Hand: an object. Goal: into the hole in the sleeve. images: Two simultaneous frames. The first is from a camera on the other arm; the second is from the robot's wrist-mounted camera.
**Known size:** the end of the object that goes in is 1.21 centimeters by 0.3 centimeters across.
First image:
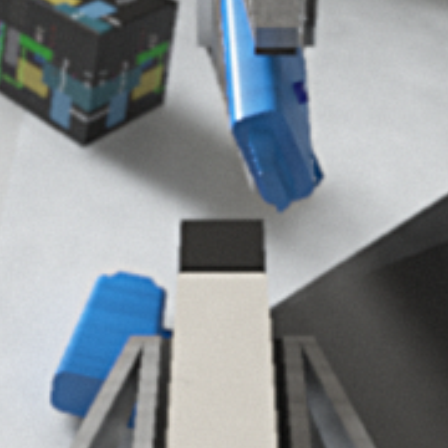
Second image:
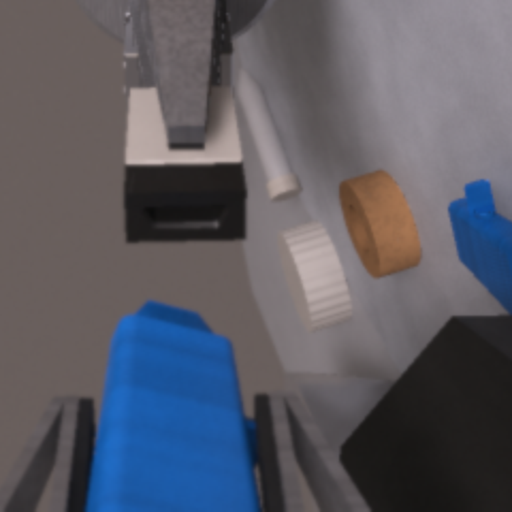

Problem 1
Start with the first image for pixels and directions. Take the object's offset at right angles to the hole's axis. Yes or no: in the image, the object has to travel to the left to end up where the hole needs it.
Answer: Yes

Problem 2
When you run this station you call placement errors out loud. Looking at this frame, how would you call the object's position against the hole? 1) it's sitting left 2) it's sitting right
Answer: 2

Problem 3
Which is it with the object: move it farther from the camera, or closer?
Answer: Move it farther from the camera, 2 mm.

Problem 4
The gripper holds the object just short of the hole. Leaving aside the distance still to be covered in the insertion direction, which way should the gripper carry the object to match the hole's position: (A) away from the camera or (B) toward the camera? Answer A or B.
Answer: A

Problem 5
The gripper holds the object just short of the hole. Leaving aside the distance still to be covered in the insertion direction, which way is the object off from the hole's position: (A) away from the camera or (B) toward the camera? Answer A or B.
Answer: B
